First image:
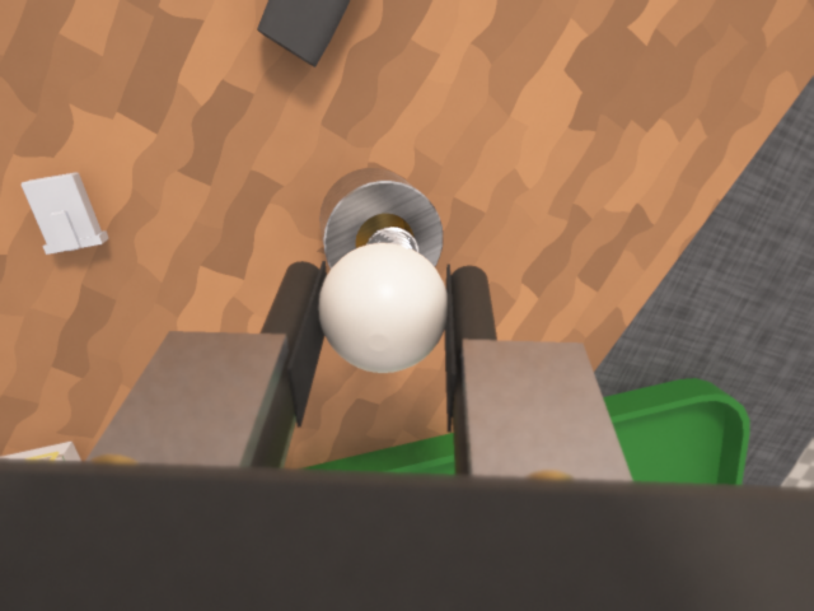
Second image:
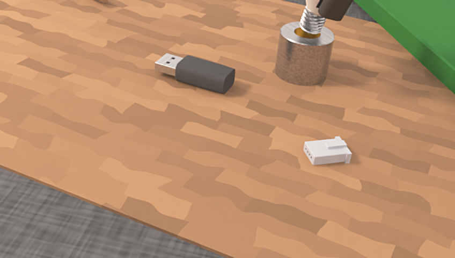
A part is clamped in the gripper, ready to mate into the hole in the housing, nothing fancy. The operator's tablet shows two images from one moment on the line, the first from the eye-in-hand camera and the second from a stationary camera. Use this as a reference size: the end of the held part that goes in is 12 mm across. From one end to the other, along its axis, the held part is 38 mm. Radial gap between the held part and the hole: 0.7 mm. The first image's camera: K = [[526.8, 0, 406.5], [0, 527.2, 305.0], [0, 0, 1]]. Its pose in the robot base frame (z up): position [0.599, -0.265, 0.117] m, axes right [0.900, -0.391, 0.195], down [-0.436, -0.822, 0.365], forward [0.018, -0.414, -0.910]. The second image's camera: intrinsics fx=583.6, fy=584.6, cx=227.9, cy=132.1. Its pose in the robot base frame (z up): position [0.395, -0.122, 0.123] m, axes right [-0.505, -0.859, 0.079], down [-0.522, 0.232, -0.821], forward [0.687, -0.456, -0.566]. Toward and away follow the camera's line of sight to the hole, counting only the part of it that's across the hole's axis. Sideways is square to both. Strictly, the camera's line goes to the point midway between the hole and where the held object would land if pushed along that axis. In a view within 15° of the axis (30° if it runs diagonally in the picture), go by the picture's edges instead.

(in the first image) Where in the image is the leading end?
[392, 251]
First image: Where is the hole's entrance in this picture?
[385, 242]
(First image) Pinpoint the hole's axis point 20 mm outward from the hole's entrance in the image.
[401, 269]
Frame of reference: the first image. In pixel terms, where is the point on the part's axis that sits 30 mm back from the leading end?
[382, 318]
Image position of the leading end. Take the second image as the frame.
[310, 27]
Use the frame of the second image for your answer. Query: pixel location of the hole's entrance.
[307, 32]
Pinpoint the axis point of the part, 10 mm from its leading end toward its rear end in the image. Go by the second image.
[316, 11]
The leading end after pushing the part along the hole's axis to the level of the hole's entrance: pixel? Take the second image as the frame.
[309, 31]
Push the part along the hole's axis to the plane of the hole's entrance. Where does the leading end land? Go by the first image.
[390, 248]
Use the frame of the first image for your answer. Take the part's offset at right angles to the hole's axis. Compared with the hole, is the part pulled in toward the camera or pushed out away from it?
Pushed out
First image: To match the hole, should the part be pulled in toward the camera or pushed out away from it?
Pulled in
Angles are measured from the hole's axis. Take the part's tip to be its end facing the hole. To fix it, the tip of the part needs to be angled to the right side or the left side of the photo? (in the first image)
It needs to be angled to the left side.
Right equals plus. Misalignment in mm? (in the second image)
1 mm
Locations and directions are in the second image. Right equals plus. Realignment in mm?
-1 mm
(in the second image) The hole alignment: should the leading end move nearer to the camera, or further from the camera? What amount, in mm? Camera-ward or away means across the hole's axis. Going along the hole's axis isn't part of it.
Nearer, 2 mm
